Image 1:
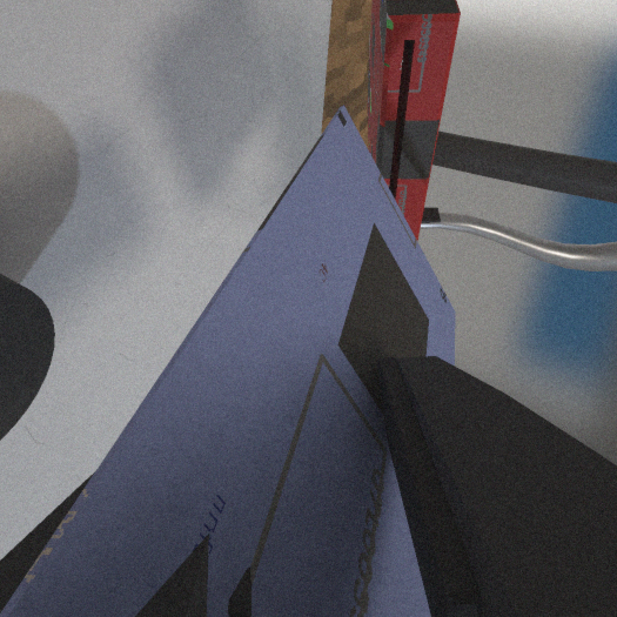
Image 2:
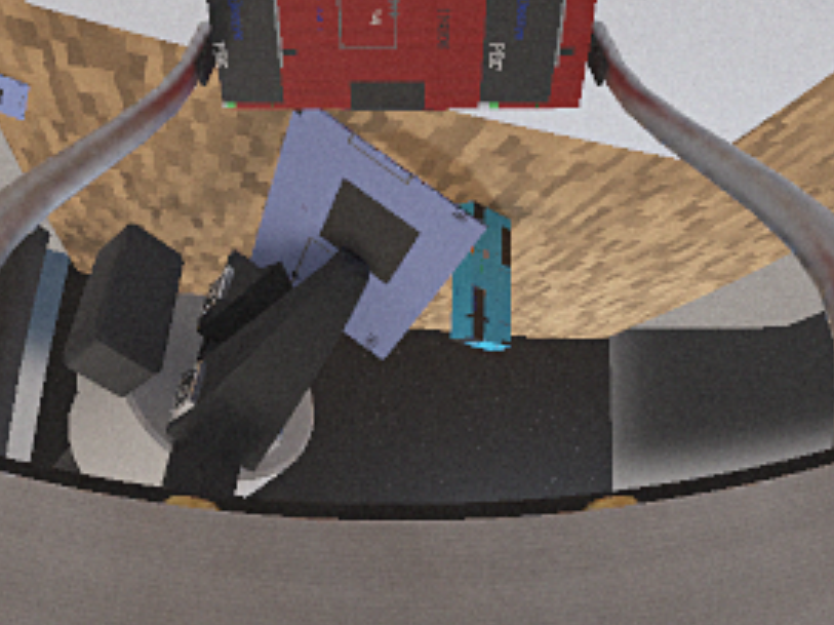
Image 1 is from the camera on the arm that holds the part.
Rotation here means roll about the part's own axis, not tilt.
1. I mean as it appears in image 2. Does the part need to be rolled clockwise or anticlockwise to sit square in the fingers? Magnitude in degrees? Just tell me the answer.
Anticlockwise, 25.9°
